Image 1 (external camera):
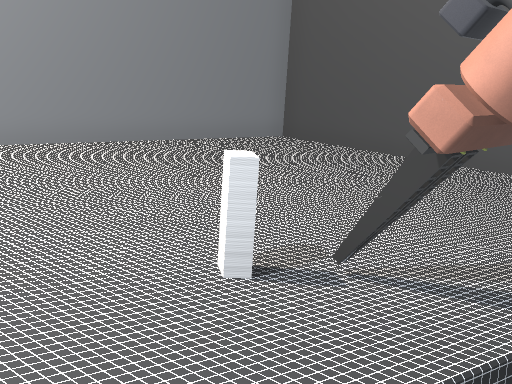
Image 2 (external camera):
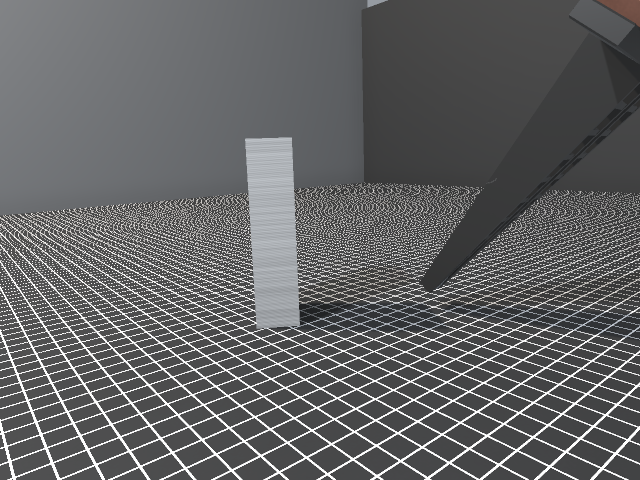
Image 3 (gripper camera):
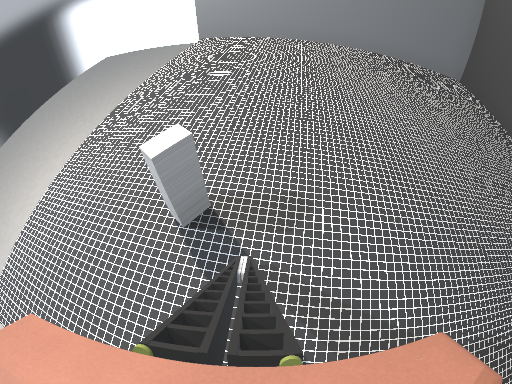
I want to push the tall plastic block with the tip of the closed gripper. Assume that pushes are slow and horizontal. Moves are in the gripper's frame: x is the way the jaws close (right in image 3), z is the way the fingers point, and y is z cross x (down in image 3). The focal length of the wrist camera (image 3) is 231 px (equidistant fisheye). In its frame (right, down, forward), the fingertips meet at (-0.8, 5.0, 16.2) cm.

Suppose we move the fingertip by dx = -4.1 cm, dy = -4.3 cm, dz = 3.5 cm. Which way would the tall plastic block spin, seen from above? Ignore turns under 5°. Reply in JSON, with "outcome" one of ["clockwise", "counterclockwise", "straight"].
{"outcome": "counterclockwise"}
